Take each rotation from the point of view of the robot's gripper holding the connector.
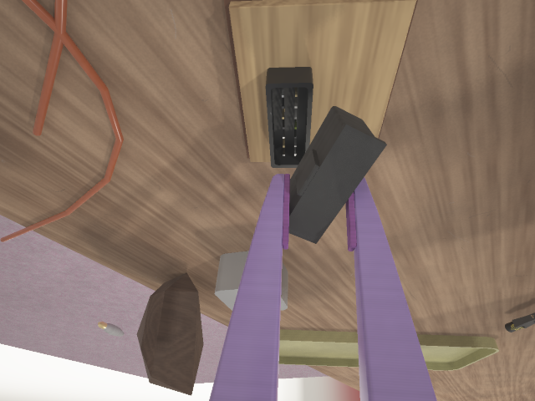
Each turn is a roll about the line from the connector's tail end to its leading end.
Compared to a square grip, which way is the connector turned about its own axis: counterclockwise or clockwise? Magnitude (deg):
Clockwise, 27°
